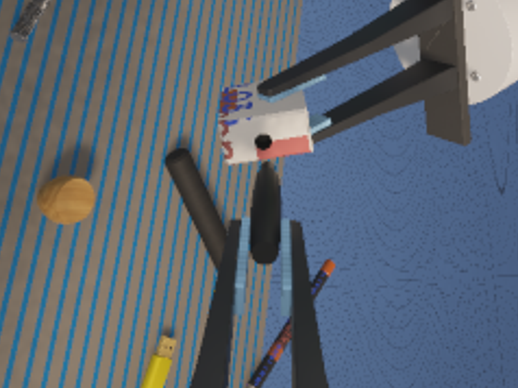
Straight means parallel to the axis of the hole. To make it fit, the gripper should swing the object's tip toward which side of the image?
Left

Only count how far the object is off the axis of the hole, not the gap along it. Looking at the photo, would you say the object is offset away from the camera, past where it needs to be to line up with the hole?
Yes

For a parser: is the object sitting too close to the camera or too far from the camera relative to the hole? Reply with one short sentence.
It is too far from the camera.
